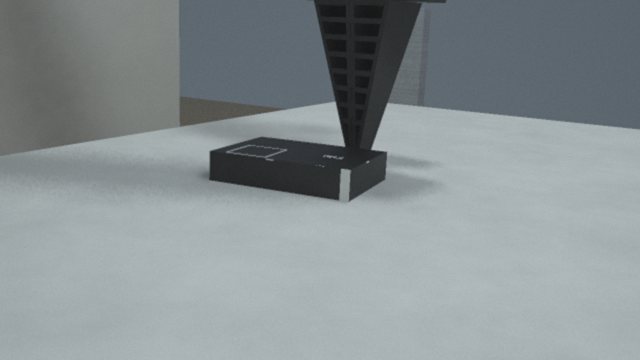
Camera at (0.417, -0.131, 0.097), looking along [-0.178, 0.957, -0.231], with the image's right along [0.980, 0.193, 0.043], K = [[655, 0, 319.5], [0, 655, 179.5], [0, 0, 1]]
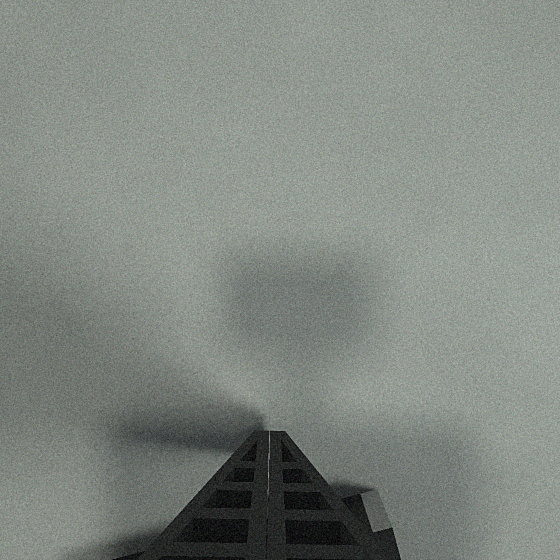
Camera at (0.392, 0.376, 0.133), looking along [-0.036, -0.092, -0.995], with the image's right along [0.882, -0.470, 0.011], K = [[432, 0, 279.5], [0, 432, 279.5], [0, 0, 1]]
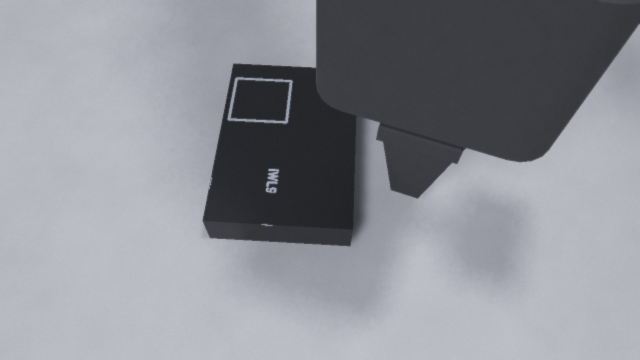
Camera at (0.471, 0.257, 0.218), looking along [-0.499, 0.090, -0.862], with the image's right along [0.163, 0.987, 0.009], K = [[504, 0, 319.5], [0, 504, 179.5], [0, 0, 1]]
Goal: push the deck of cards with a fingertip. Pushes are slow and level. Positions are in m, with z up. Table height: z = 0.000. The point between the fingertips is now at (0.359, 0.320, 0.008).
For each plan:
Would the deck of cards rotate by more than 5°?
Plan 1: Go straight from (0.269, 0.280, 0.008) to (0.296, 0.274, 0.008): No.
